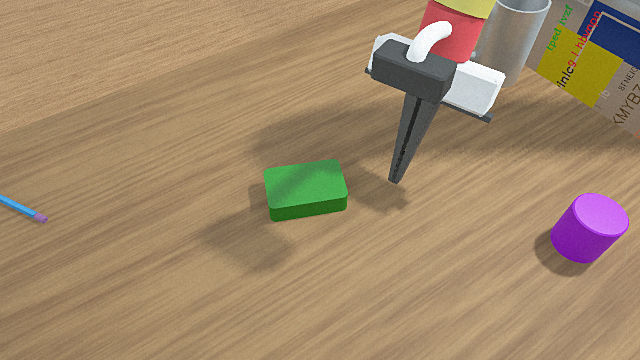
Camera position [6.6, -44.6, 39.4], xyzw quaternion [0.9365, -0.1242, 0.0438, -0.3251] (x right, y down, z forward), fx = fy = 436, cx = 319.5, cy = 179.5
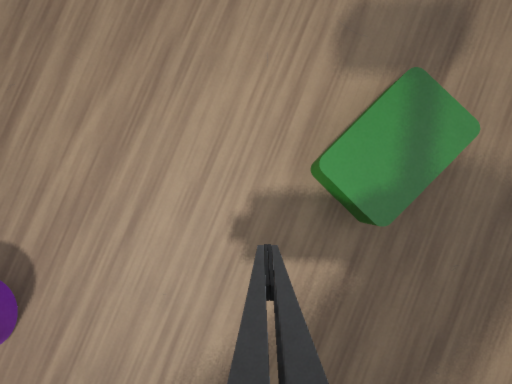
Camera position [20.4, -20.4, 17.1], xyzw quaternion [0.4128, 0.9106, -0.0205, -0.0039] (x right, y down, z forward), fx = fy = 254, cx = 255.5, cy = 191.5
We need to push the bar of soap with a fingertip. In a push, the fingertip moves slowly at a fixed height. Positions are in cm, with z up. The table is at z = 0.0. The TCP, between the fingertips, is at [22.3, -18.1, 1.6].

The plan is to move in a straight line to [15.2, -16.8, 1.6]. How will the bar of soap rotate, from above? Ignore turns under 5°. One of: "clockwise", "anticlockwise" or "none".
none

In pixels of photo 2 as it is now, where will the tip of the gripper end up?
[358, 177]

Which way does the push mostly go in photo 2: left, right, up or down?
right

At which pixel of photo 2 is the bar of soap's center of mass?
[388, 150]
